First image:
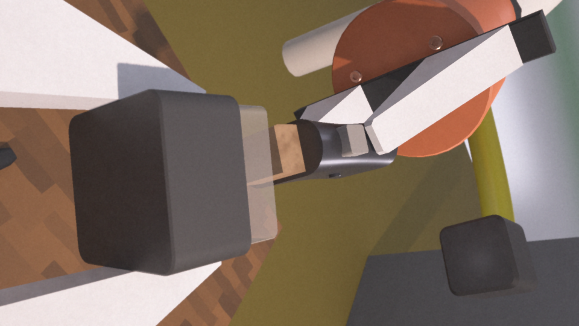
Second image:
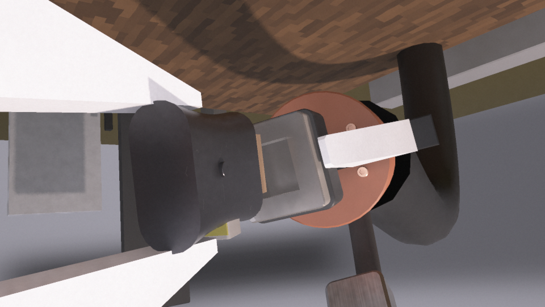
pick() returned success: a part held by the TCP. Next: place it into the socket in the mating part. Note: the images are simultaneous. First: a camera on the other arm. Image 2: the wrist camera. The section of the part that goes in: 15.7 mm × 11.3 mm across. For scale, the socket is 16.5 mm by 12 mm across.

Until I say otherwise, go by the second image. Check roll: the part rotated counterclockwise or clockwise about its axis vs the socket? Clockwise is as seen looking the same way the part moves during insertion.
clockwise
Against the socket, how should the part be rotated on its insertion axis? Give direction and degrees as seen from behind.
Anticlockwise 8°
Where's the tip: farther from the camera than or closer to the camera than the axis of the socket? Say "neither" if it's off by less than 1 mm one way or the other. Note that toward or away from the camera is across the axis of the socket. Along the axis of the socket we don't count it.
farther
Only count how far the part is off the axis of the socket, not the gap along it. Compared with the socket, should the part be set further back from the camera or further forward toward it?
Further forward
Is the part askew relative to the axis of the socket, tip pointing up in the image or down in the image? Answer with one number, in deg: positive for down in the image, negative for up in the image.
-1
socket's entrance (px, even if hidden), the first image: (222, 176)
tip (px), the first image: (256, 156)
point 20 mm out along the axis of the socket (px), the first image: (286, 170)
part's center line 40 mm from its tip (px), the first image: (354, 151)
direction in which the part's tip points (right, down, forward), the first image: [-0.68, 0.05, -0.73]
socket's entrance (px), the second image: (274, 168)
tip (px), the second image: (245, 165)
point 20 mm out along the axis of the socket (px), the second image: (249, 171)
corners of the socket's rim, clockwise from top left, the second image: (250, 147), (286, 136), (299, 190), (263, 199)
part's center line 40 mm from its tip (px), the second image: (165, 177)
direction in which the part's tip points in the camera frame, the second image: [0.32, -0.03, 0.95]
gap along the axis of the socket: 13 mm
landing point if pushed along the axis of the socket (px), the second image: (261, 163)
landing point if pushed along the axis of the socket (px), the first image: (214, 159)
